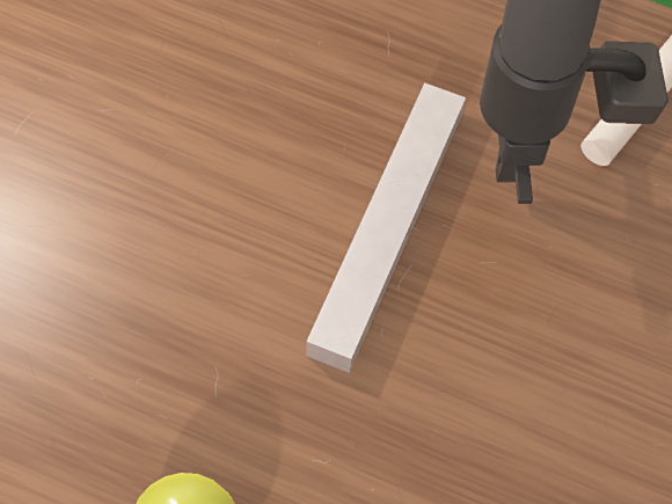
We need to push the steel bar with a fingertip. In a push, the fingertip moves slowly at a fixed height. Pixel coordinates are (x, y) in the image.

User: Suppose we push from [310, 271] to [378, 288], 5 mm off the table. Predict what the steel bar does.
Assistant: It slides, and turns counterclockwise by about 15° (seen from above).
